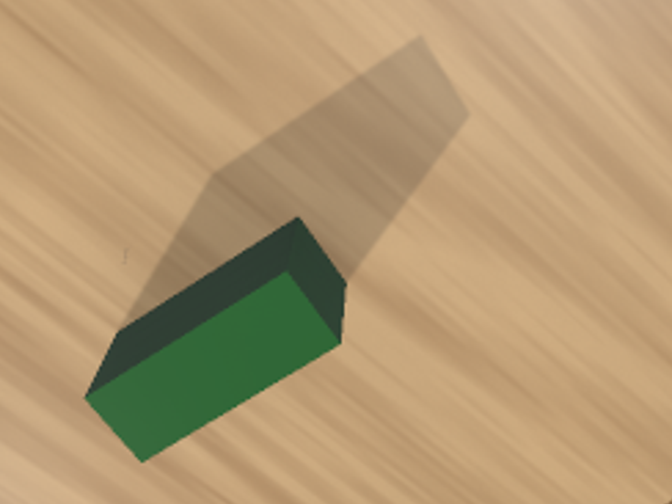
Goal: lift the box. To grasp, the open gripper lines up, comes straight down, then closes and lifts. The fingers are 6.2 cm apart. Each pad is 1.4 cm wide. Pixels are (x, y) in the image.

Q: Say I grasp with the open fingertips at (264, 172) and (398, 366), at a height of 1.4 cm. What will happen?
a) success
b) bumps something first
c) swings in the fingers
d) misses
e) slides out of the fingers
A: a
